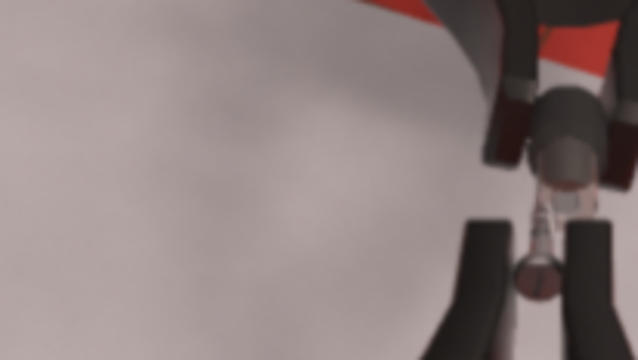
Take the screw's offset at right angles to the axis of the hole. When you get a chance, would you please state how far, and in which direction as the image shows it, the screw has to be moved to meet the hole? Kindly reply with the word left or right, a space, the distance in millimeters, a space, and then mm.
right 3 mm

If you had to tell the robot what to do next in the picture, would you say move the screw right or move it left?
I'd say move it right.

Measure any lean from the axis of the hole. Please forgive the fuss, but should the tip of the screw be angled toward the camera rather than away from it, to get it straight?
Yes

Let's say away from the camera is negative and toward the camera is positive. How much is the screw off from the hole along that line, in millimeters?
+4 mm

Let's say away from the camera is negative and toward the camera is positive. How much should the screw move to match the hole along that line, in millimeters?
-4 mm

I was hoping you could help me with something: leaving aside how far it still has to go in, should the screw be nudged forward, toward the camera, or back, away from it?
back
